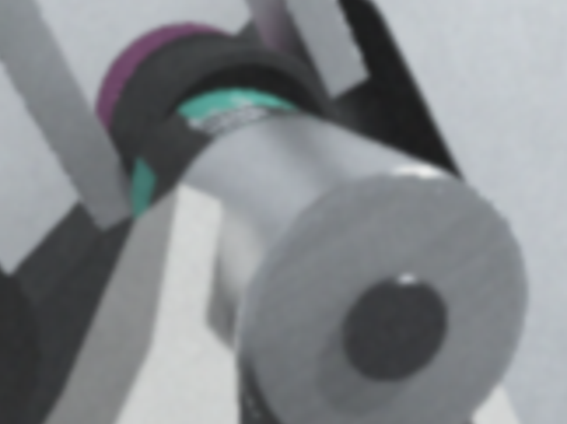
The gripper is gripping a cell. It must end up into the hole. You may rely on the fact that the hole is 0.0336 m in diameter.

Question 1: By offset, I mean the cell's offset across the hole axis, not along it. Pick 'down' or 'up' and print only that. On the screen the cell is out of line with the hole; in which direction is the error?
down

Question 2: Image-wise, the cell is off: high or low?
Low

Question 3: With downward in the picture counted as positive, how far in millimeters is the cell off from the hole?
+2 mm

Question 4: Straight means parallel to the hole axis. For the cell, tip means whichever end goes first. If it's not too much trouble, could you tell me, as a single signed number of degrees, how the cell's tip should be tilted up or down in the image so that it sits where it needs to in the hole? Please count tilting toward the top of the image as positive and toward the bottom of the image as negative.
+4.4°

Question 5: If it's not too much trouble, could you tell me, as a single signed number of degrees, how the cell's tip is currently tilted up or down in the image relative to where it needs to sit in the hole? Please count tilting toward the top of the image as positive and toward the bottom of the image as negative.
-4.4°

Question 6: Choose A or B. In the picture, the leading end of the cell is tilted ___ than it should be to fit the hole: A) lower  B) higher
A

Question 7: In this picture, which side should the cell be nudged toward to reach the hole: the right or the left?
It should be nudged toward the right.

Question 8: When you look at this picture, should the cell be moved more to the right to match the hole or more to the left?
right

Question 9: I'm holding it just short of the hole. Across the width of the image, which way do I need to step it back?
To the right.

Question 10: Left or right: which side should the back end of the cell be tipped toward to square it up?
Right

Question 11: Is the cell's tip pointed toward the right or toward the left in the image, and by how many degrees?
Toward the right, 5.5°
